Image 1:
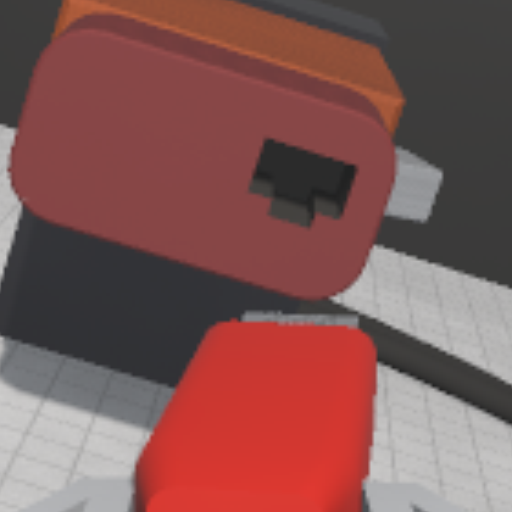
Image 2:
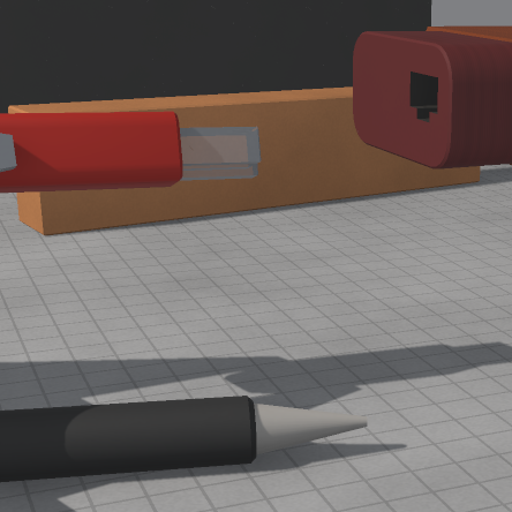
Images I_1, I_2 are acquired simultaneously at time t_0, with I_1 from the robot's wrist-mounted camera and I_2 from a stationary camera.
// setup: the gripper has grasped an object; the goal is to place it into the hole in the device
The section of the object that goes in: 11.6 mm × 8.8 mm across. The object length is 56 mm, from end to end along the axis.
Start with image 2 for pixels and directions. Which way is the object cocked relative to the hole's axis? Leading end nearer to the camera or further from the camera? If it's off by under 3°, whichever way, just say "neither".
nearer
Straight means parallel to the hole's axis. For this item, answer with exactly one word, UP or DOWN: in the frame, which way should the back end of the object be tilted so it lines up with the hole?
DOWN
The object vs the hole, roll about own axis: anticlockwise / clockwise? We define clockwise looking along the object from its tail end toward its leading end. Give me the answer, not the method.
anticlockwise
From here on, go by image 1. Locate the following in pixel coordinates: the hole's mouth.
[303, 179]
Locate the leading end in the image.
[301, 344]
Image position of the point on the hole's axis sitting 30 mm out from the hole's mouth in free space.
[309, 238]
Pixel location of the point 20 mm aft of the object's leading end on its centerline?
[283, 402]
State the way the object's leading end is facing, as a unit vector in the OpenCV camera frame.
[0.11, -0.21, 0.97]
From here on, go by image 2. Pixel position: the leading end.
[253, 148]
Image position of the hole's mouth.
[423, 92]
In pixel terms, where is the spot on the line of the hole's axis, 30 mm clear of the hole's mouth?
[288, 97]
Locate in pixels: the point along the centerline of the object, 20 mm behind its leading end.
[147, 150]
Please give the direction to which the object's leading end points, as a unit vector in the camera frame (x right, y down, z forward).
[0.92, -0.09, 0.38]
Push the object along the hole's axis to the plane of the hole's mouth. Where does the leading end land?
[426, 138]
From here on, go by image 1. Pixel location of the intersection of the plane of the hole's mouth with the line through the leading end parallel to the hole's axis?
[294, 250]
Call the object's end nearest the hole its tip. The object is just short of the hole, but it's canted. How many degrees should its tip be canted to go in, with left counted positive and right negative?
+6°
